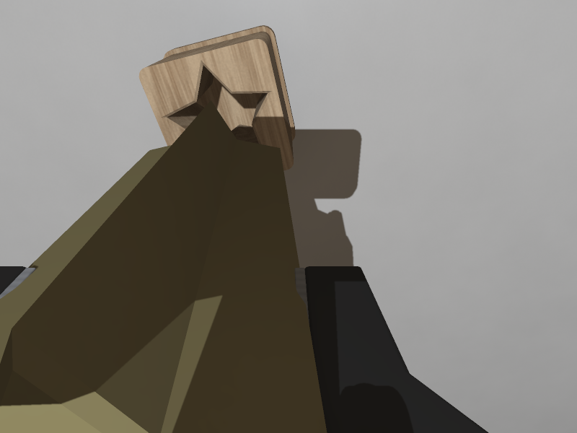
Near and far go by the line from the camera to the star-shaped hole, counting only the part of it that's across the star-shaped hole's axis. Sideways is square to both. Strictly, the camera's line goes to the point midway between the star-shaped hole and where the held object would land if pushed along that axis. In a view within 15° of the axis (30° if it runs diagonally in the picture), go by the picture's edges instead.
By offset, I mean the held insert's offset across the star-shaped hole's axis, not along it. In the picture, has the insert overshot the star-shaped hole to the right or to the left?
It has overshot to the right.
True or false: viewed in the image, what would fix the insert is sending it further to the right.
False
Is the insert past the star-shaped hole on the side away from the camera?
Yes
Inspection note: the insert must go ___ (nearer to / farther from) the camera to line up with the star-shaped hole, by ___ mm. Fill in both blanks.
Nearer to, 3 mm
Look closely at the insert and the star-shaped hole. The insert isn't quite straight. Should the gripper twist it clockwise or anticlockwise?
anticlockwise
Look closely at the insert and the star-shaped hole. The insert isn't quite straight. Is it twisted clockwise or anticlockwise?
clockwise
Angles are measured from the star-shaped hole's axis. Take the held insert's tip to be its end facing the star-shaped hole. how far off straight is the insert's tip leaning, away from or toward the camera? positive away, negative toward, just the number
+6°
